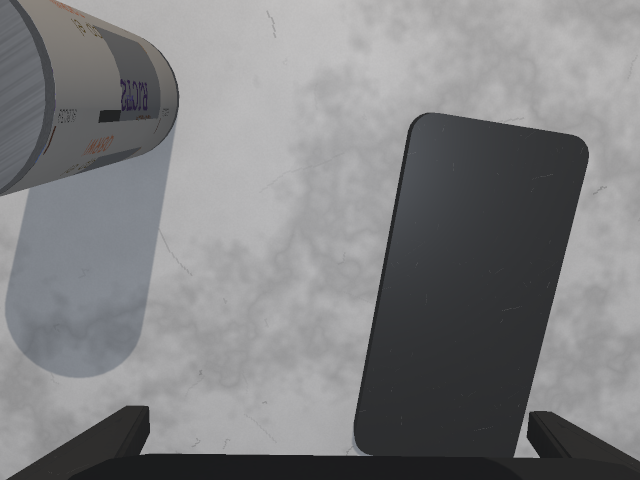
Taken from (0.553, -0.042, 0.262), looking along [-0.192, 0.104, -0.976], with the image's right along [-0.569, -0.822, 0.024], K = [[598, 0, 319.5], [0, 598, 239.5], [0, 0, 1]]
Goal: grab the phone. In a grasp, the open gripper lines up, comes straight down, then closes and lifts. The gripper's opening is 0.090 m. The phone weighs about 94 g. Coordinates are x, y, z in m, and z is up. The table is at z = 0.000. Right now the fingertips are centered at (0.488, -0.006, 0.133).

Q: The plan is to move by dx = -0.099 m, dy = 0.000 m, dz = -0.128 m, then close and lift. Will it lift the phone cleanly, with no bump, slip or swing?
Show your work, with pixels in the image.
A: Open fingertips: (348, 436) and (535, 439)
Their height above the table: 0.005 m
Way in: clear.
The fingers overlap it by 0.005 m from their tips.
Width at the pads: 0.076 m
Once gripped, the pads press on it about 5° from head-on.
Weight: about 94 g
Center of mass: (463, 300), 0.070 m horizontally from the middle of where it's gripped
The pads can hold that.
Answer: Yes
